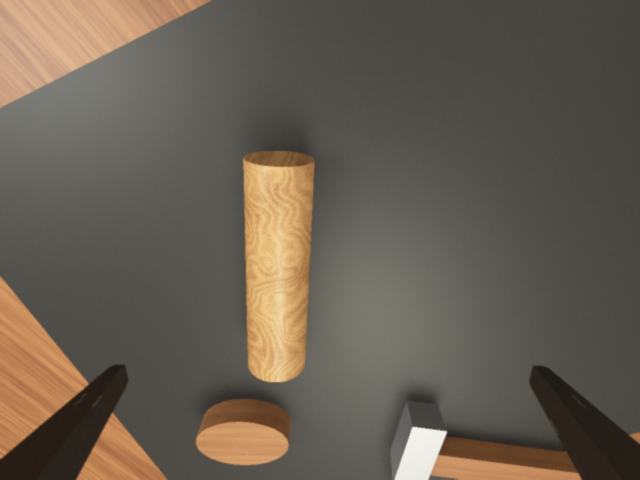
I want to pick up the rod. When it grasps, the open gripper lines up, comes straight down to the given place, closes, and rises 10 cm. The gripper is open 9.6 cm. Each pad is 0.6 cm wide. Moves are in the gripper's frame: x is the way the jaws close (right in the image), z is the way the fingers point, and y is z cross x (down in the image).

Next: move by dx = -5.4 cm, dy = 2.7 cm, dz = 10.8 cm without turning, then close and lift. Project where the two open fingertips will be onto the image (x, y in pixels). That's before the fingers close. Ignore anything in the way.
(125, 265) and (315, 265)

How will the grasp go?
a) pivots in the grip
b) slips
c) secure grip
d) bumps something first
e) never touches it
c
